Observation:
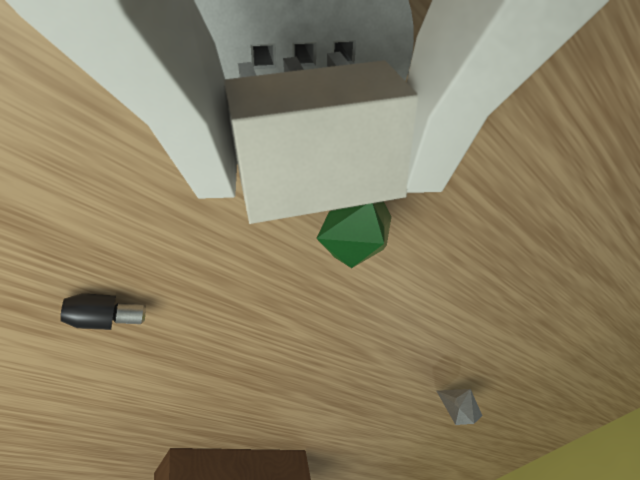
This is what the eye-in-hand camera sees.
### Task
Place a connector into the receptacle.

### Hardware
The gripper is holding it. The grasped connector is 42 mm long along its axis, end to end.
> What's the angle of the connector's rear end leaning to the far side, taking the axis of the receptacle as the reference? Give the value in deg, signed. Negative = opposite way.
-1
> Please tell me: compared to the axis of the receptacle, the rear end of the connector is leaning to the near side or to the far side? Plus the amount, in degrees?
near side, 1°
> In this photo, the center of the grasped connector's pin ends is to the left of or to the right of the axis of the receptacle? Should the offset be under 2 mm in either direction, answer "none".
left
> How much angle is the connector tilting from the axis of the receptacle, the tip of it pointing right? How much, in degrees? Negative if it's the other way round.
-3
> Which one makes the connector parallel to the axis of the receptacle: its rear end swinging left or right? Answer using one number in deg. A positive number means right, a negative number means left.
-3
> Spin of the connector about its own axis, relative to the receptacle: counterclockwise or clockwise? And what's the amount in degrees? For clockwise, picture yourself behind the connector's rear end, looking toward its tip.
counterclockwise, 3°
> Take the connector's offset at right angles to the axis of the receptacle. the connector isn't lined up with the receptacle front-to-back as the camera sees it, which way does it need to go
back, away from the camera
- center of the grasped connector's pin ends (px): (291, 86)
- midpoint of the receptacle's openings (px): (304, 74)
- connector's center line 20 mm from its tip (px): (307, 118)
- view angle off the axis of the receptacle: 25°
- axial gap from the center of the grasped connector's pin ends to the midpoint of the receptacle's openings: 1.34 cm
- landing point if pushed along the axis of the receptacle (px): (284, 66)
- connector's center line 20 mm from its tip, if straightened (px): (304, 121)
